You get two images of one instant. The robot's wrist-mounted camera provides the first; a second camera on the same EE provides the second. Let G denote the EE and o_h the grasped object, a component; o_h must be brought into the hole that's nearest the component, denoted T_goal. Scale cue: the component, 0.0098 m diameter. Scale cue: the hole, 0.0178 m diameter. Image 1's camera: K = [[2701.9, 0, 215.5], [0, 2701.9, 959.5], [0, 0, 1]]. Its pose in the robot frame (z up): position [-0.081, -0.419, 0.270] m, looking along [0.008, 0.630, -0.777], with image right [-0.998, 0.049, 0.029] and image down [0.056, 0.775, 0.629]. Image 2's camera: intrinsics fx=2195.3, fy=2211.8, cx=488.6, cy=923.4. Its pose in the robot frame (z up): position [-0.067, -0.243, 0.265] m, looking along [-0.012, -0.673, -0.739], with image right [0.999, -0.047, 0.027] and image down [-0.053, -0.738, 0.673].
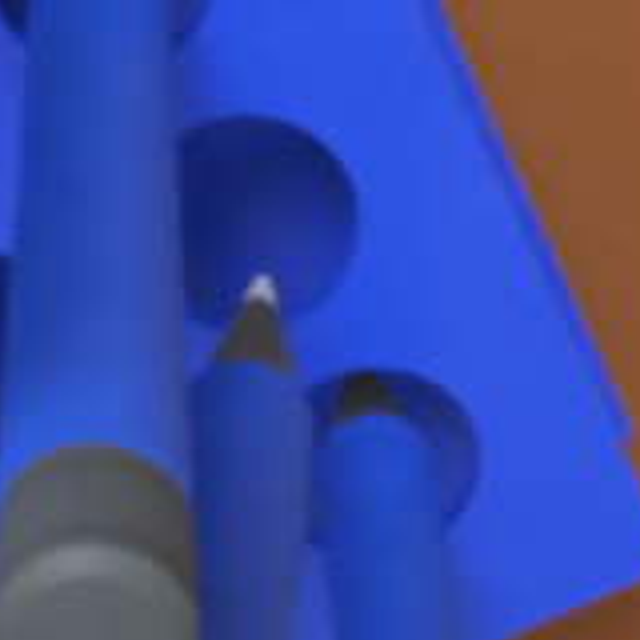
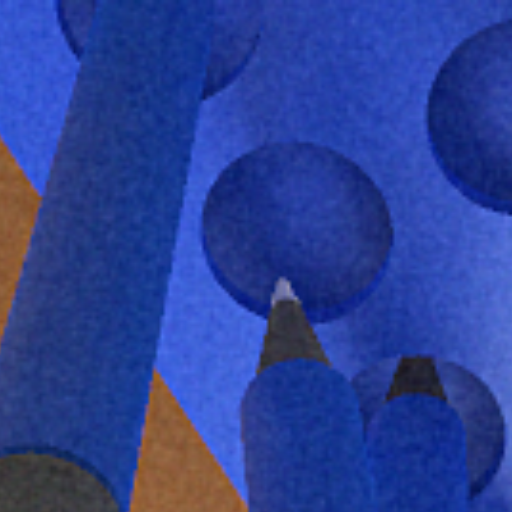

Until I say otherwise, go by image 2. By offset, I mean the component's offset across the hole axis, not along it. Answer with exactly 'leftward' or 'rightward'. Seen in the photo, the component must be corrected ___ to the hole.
rightward
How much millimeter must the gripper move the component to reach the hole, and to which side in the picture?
0.9 mm to the right
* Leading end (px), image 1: (262, 281)
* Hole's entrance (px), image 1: (245, 226)
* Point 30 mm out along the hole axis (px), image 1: (261, 409)
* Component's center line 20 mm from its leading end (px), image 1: (244, 406)
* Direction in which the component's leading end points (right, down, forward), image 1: [0.07, -0.63, 0.78]
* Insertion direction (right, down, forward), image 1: [-0.03, -0.63, 0.78]
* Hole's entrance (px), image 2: (296, 236)
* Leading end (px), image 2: (282, 284)
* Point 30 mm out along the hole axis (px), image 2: (283, 399)
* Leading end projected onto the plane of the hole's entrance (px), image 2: (286, 235)
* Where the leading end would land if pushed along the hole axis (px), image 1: (257, 227)
